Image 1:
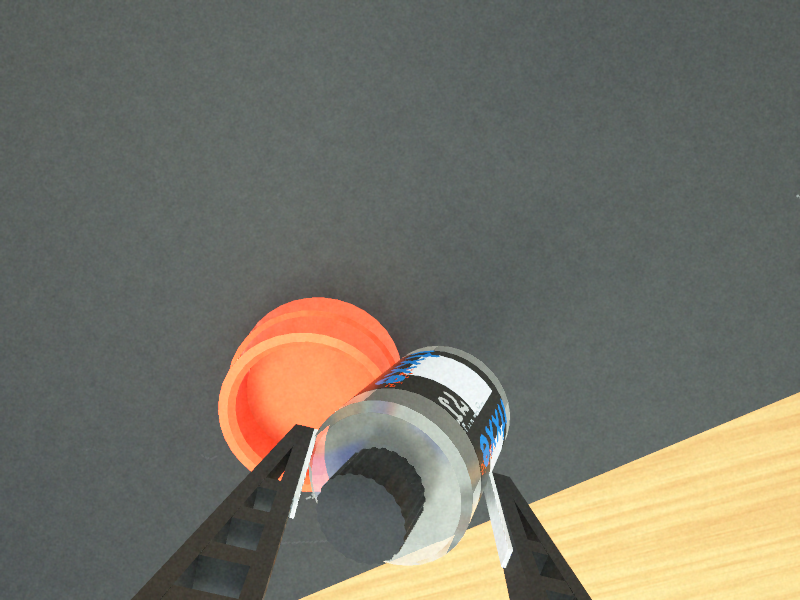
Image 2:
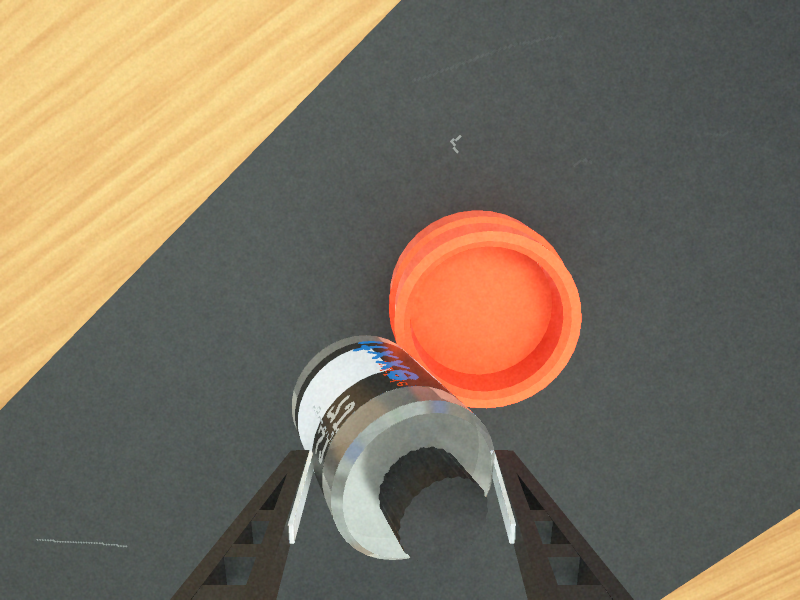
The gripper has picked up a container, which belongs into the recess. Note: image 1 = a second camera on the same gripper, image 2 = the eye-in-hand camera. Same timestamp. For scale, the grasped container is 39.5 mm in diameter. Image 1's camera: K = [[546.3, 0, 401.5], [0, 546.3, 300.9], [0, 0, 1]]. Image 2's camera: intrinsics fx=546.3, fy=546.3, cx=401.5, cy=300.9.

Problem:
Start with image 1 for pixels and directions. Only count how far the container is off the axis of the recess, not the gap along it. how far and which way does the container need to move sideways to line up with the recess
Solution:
42 mm left
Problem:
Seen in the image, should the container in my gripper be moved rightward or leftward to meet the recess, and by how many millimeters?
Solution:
Leftward, 42 mm
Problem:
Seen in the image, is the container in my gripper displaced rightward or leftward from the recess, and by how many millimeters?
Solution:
Rightward, 42 mm
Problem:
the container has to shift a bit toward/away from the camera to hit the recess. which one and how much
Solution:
away, 13 mm
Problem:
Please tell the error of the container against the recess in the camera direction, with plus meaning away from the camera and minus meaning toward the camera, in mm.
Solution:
-13 mm
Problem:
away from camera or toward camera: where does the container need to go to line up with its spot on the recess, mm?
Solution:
away from camera, 13 mm
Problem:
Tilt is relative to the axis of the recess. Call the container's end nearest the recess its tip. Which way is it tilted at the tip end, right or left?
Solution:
right
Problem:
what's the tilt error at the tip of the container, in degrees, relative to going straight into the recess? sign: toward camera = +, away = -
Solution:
-2.9°
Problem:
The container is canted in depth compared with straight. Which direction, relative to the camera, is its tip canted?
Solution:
Away from the camera
